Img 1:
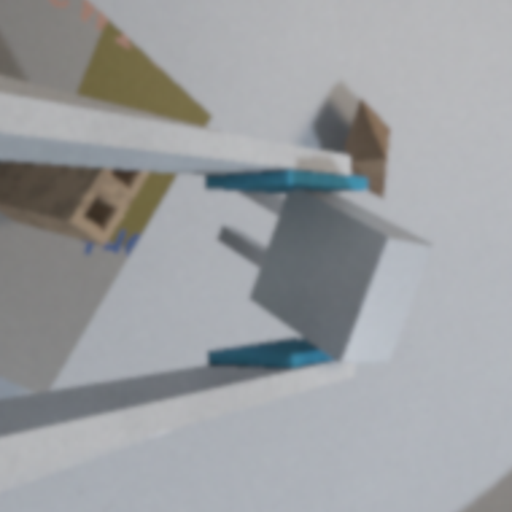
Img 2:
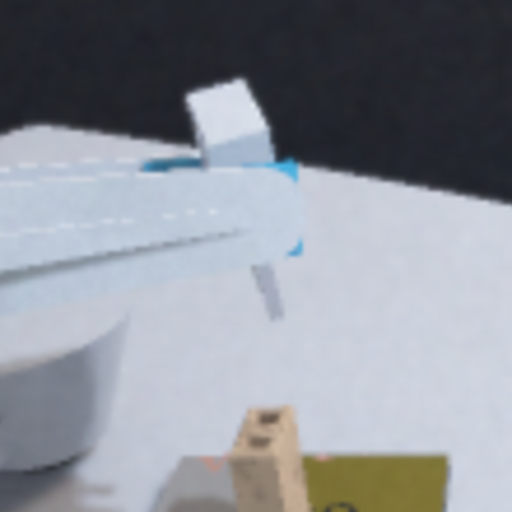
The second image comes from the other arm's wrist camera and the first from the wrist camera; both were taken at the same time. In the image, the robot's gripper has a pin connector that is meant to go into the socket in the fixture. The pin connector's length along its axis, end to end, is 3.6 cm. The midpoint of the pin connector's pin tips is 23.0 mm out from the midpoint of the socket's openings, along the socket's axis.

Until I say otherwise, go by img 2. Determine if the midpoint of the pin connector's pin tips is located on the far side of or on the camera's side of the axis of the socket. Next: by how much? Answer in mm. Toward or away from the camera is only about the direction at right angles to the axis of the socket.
Far side, 1.6 mm
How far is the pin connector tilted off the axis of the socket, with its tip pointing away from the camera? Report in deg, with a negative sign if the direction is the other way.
13
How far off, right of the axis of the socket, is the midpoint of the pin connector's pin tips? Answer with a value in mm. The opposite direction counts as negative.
4.7
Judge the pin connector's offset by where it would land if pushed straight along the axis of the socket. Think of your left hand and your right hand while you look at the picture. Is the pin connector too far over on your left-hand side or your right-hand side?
It's too far over on the right-hand side.
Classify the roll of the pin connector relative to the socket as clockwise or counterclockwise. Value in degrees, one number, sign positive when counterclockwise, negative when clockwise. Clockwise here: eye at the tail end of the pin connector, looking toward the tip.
23
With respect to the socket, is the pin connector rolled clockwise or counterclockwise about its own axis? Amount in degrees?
Counterclockwise, 23 degrees
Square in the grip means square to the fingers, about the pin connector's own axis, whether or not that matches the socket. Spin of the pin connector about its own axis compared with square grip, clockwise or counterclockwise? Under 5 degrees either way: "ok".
Clockwise
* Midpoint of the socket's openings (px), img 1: (113, 190)
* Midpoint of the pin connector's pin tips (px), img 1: (234, 208)
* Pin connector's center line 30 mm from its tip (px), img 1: (359, 285)
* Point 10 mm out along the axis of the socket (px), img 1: (152, 199)
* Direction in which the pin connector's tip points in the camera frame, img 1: [-0.70, -0.34, 0.63]
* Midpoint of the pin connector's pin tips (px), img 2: (270, 300)
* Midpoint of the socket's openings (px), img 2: (261, 429)
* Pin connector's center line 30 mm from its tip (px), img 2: (232, 144)
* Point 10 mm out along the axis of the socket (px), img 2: (253, 379)
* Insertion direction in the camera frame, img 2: [0.09, 0.85, 0.52]
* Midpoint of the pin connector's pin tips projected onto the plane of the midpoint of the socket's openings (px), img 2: (287, 420)
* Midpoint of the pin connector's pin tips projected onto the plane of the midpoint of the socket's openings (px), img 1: (140, 189)
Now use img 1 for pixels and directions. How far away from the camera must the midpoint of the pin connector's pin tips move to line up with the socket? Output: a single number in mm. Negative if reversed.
-4.8
